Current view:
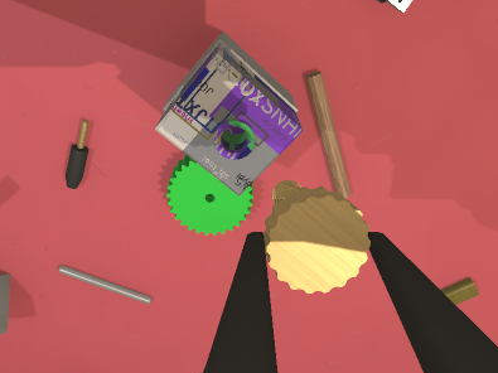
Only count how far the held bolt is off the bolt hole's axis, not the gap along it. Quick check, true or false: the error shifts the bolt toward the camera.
False
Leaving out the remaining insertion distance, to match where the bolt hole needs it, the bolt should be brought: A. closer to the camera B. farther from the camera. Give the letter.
A
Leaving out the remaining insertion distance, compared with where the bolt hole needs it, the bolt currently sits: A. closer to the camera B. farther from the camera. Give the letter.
B
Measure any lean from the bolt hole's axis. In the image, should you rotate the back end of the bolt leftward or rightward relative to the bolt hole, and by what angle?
Leftward, 5°
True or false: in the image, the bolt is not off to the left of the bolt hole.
True
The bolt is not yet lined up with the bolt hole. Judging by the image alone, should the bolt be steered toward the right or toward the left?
Toward the left
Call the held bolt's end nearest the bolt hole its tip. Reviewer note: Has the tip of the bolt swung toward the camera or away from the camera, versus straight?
The tip has swung 9° away from the camera.
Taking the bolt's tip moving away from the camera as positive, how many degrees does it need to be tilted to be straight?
-9°
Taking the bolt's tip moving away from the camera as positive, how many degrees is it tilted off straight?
9°
